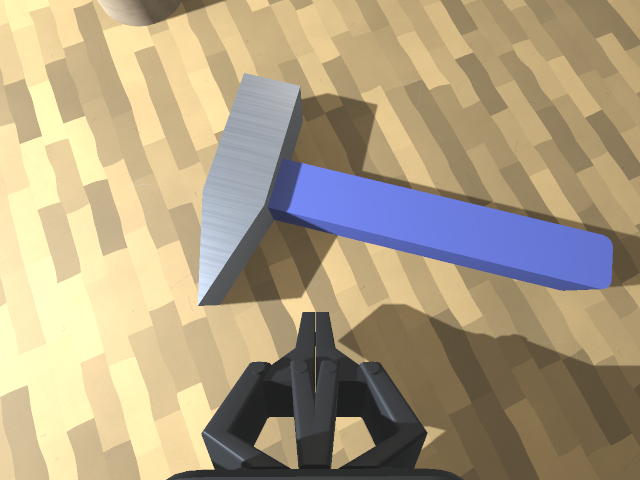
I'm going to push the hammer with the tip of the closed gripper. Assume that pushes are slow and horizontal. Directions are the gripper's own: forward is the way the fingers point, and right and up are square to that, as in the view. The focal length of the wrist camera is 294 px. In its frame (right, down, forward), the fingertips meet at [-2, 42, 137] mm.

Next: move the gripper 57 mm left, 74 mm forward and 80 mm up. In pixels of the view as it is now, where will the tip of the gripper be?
[211, 118]

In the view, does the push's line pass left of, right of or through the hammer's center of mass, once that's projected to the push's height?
Left of it

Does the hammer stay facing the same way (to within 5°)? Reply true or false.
false

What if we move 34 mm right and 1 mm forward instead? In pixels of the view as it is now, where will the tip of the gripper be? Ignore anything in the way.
[387, 327]

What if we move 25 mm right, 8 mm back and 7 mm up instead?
[374, 332]
